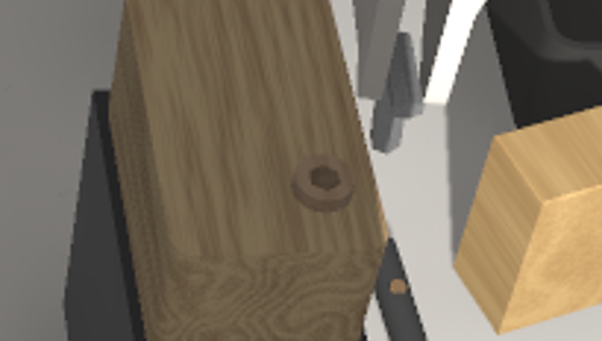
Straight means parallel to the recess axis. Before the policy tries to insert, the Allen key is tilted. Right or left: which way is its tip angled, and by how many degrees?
Right, 3 degrees

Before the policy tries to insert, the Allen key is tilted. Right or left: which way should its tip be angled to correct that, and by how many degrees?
Left, 3 degrees

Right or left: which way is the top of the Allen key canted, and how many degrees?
Left, 3 degrees

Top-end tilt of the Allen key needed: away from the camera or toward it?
The top end needs tilting 16° away from the camera.

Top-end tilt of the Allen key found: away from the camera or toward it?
The top end is tilted 16° toward the camera.

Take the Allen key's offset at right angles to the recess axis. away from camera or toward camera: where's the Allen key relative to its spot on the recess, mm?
away from camera, 3.3 mm

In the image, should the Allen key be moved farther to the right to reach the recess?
No

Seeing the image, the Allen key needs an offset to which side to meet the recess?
The left
